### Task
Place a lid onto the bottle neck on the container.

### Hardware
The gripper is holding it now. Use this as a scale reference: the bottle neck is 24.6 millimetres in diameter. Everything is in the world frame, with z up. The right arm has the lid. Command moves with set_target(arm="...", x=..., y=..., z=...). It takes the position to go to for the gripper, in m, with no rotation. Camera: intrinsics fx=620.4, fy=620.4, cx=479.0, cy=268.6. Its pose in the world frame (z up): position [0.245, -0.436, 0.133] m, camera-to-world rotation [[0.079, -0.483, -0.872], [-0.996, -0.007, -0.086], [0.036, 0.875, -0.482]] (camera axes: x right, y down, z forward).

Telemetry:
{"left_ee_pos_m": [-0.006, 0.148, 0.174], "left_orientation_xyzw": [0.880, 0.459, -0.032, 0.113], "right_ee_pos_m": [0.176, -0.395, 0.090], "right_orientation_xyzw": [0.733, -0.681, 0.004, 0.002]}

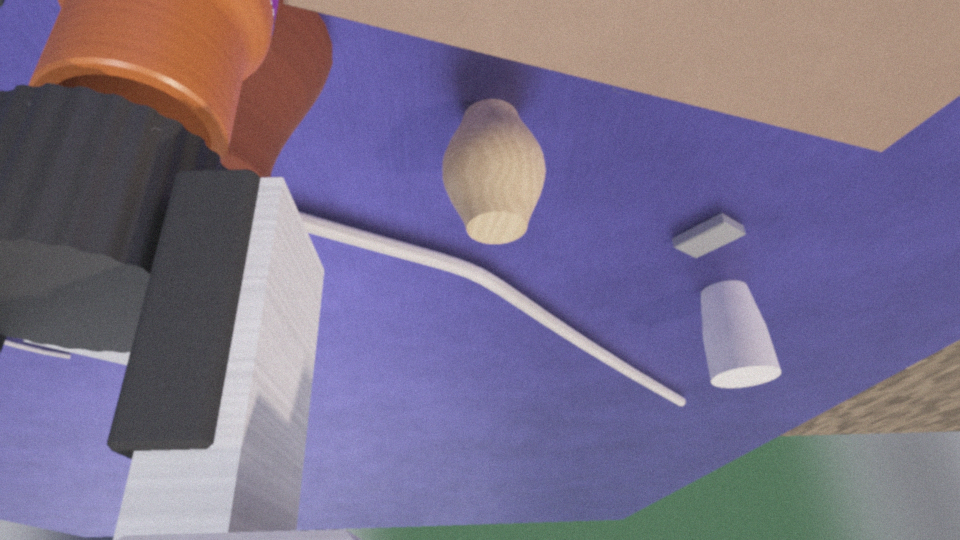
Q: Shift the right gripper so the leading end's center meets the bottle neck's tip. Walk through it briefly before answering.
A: Now at [0.176, -0.395, 0.090]
Move by [-0.001, -0.001, -0.007]
x: 0.176 - 0.001 = 0.175
y: -0.395 - 0.001 = -0.396
z: 0.090 - 0.007 = 0.083
Answer: set_target(arm="right", x=0.175, y=-0.396, z=0.083)
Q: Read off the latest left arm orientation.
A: [0.880, 0.459, -0.032, 0.113]
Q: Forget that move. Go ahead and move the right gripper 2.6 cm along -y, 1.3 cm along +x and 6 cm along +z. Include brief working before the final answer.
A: Now at [0.176, -0.395, 0.090]
Move by [0.013, -0.026, 0.060]
x: 0.176 + 0.013 = 0.189
y: -0.395 - 0.026 = -0.421
z: 0.090 + 0.060 = 0.150
Answer: set_target(arm="right", x=0.189, y=-0.421, z=0.150)
